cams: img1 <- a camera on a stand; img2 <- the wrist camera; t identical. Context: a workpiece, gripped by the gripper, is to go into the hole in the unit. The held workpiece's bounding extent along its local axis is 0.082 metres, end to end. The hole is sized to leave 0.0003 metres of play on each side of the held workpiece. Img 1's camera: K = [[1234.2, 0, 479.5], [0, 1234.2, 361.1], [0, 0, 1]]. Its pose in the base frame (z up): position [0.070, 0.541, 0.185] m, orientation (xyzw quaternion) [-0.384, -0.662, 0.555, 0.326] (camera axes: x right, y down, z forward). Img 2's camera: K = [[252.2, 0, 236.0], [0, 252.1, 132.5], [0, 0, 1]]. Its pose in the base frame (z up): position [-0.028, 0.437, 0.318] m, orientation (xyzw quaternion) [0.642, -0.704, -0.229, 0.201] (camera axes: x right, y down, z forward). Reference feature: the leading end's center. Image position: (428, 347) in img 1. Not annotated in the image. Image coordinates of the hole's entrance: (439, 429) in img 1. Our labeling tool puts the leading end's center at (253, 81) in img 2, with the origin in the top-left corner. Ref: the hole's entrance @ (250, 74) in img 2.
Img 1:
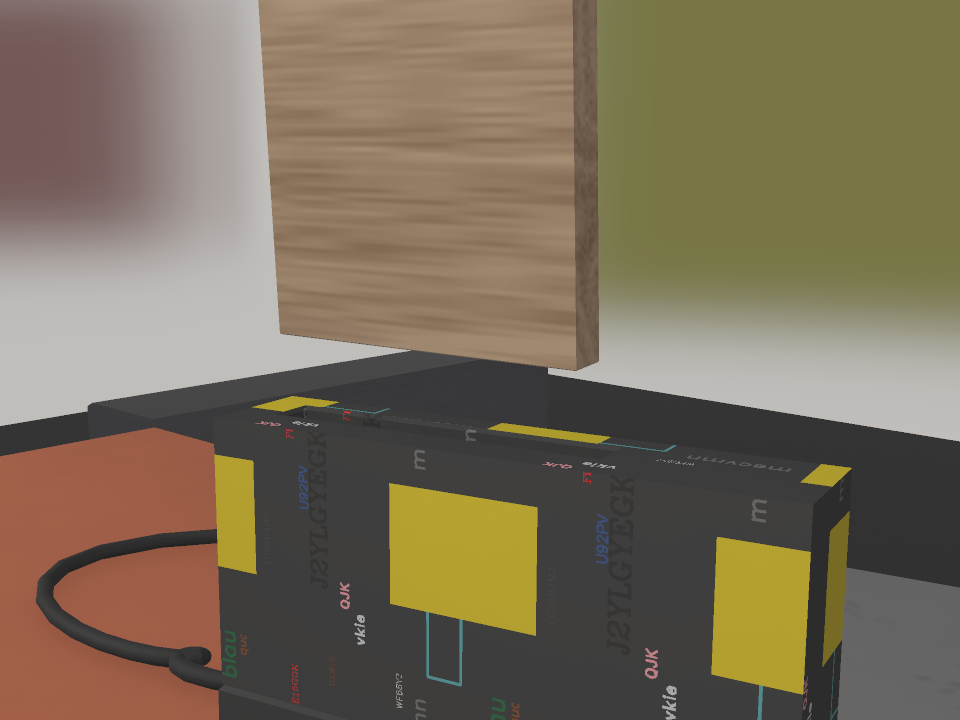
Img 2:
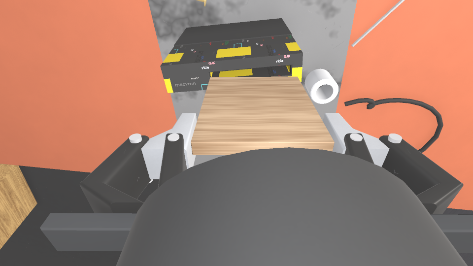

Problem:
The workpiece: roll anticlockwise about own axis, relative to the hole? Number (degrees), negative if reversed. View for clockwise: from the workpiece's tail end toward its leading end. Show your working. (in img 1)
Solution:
Across its leading end, its midline runs from (293, 330) to (587, 366)
Matched to the hole, that would run from (283, 333) to (595, 363)
So it's rolled about 5° clockwise
Answer: -5
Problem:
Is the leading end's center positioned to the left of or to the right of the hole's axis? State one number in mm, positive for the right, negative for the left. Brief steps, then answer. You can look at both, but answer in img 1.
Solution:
Leading end at (428, 347), hole at (439, 429)
Gap along the axis ≈ 13.8 mm
Pushed straight in, it lands at (428, 428)
Its miss has a component of 10.9 px to the left
Scale that way ≈ 5.96 px/mm
Offset = 10.9 / 5.96 = 1.8 mm
Answer: -1.8
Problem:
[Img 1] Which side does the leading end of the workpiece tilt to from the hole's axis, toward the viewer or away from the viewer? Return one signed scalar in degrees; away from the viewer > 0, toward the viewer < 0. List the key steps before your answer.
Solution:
If it were straight, the workpiece would be seen about 81° from end-on
It's seen about 78° from end-on
Its tail end leans 81 - 78 = 3° toward the viewer, so its leading end points away from the viewer
Answer: 3
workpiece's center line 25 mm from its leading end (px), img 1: (422, 196)
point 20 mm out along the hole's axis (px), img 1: (439, 311)
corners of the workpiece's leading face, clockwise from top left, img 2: (210, 76), (297, 76), (296, 86), (211, 86)
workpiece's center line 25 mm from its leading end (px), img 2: (255, 95)
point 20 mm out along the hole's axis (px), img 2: (251, 85)
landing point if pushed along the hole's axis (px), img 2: (252, 73)
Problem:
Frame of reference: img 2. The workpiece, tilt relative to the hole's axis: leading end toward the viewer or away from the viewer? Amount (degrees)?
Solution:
4° away
